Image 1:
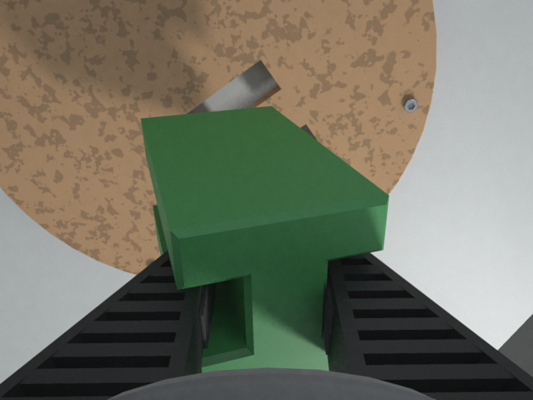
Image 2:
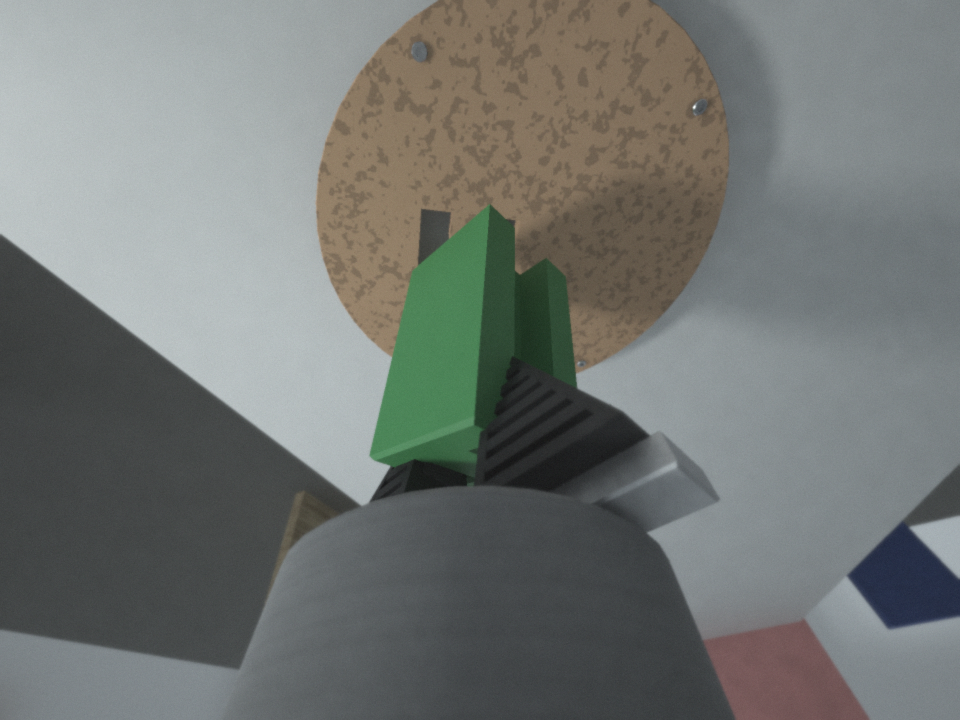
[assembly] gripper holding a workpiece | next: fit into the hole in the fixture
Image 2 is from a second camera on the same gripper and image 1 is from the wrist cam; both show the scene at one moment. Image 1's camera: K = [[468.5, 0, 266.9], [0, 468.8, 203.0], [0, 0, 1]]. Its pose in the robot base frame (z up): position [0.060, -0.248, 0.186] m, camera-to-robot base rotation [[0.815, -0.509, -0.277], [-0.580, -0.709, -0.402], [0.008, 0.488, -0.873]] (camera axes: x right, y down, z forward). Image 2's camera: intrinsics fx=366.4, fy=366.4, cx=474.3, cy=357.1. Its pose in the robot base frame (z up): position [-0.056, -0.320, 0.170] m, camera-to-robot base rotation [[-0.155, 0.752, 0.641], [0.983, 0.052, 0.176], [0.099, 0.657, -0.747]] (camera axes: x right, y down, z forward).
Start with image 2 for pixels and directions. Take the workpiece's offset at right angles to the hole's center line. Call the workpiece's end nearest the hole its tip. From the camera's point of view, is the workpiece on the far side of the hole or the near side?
The near side
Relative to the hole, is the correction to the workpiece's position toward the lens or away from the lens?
Away from the lens
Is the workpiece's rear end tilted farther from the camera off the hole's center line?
Yes
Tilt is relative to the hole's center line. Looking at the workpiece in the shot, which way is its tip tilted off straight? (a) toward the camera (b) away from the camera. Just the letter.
a
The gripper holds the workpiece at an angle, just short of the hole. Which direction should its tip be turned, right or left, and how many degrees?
Left, 12 degrees
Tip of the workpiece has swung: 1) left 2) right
2
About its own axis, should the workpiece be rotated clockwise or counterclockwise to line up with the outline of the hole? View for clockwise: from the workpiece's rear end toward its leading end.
Counterclockwise
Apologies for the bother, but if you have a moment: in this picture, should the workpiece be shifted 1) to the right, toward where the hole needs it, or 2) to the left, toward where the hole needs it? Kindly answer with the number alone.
2
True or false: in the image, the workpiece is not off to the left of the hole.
True
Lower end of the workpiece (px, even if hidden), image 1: (212, 172)
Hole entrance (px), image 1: (248, 138)
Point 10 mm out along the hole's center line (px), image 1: (247, 148)
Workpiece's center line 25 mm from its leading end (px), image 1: (229, 203)
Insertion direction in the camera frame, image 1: [-0.01, -0.49, 0.87]
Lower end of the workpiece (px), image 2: (488, 271)
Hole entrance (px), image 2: (465, 261)
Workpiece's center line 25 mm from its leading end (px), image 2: (485, 322)
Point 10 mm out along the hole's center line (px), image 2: (467, 272)
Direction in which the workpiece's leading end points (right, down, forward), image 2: [0.07, -0.83, 0.56]
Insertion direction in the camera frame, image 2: [-0.10, -0.66, 0.75]
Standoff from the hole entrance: 26.7 mm
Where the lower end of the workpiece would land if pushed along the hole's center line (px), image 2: (480, 241)
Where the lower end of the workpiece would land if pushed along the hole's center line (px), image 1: (218, 141)
